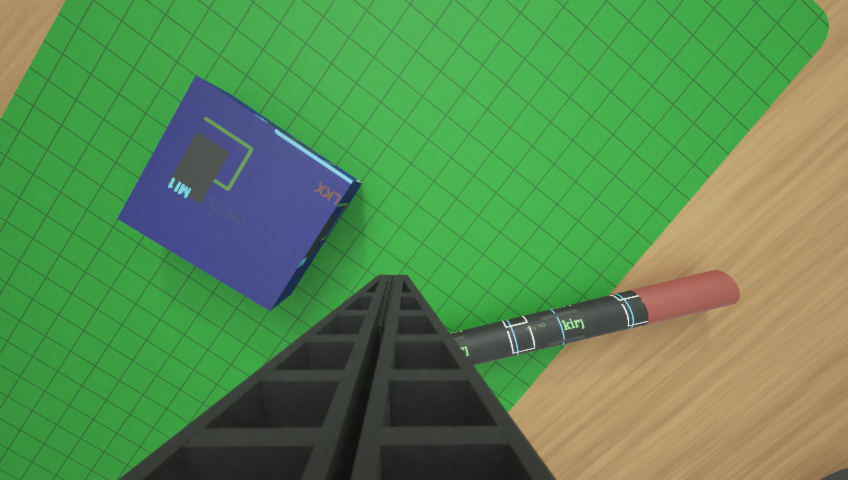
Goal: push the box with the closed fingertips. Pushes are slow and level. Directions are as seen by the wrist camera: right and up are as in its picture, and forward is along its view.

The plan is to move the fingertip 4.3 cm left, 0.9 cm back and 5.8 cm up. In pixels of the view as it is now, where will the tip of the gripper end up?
(280, 142)

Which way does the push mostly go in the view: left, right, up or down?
up

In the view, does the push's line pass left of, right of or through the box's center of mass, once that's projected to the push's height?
Right of it

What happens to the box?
It slides, and turns counterclockwise by about 45° (seen from above).

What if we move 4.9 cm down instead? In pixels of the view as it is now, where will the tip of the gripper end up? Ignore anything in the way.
(393, 404)

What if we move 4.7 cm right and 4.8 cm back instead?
(553, 316)

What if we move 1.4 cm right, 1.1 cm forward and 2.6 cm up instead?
(426, 226)

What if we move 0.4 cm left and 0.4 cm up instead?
(383, 277)
